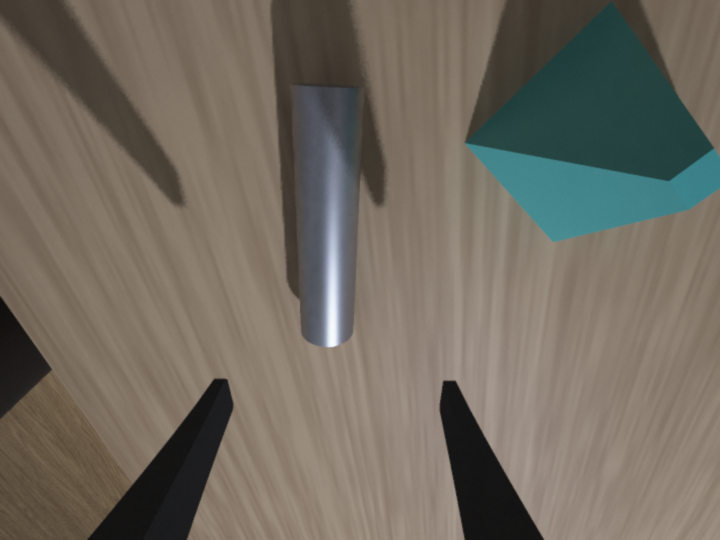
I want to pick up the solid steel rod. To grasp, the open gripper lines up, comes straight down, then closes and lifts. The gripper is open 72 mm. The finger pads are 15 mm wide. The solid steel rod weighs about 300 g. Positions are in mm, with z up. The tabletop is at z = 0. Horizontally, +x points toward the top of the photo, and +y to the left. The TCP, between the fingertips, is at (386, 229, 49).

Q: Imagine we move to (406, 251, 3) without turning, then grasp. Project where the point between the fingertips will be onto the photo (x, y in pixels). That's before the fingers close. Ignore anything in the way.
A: (291, 274)

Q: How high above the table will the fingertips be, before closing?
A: 3 mm

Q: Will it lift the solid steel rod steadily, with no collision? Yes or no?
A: Yes
